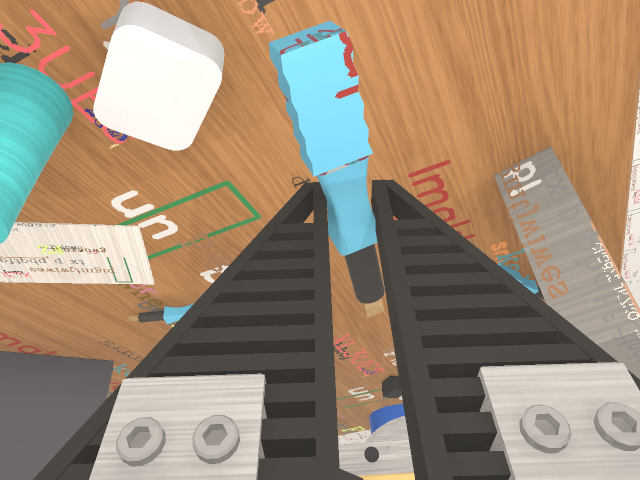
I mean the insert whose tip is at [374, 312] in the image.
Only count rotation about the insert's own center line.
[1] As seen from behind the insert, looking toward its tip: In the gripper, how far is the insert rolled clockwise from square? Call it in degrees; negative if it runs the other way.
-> -18
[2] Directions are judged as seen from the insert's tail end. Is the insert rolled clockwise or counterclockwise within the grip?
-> Counterclockwise
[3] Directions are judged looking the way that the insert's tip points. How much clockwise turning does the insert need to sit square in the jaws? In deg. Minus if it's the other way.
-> 18
